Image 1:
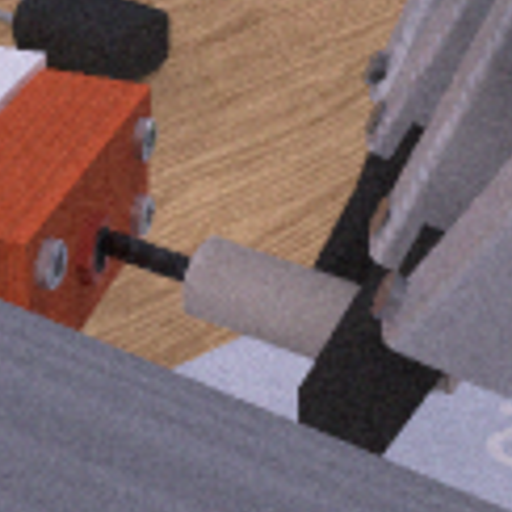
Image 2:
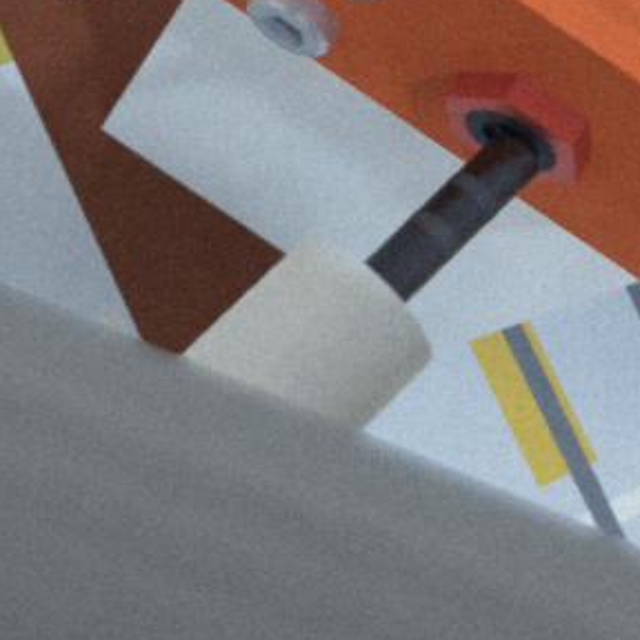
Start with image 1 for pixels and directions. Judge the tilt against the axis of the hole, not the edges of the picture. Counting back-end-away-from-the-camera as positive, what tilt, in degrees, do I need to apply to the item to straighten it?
11 degrees
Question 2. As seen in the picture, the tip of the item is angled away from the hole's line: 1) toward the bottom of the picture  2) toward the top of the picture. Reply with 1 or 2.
2
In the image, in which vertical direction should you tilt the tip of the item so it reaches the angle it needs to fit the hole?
Down
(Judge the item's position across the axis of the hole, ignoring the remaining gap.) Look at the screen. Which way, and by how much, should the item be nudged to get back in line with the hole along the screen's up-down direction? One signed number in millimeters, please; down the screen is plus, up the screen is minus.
+1.1 mm
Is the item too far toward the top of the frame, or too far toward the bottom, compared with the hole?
Too far toward the top
